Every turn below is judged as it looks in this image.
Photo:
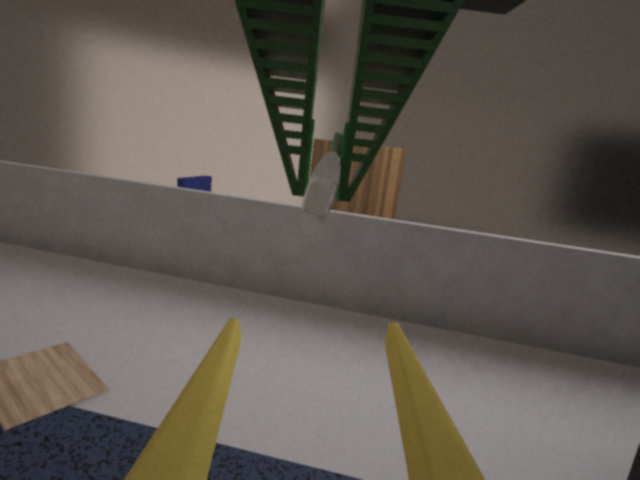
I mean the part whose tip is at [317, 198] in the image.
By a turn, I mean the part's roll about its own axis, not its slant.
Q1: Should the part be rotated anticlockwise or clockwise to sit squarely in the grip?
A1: Anticlockwise

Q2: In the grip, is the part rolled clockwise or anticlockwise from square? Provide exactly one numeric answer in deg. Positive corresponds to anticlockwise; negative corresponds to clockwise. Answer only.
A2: -12
